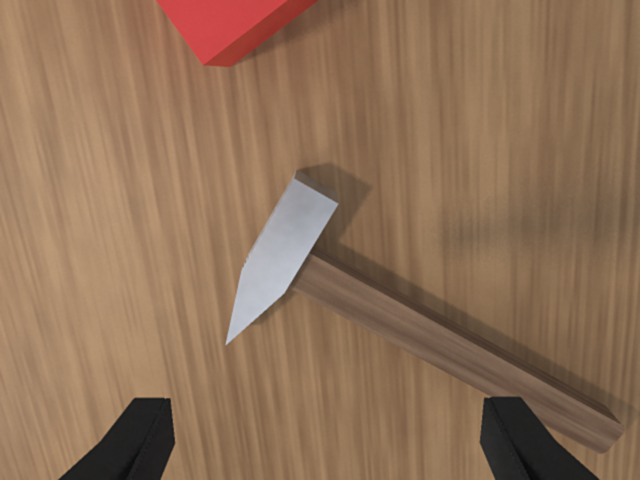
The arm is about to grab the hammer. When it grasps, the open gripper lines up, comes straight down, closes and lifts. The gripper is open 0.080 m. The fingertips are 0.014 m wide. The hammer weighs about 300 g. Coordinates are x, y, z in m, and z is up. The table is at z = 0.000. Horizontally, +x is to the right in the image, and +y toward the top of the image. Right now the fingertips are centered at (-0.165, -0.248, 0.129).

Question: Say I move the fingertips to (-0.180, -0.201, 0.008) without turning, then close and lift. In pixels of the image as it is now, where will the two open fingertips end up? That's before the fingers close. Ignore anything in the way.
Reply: (205, 165) and (382, 163)

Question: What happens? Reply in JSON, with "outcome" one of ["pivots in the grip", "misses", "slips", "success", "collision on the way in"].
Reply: {"outcome": "slips"}

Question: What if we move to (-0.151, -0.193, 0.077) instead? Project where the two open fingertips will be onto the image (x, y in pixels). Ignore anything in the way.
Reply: (249, 174) and (496, 172)

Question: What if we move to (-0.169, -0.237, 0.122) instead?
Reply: (163, 368) and (461, 367)

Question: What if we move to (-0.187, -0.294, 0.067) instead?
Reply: (170, 421) and (371, 421)

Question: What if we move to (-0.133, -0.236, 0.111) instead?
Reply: (302, 346) and (581, 345)
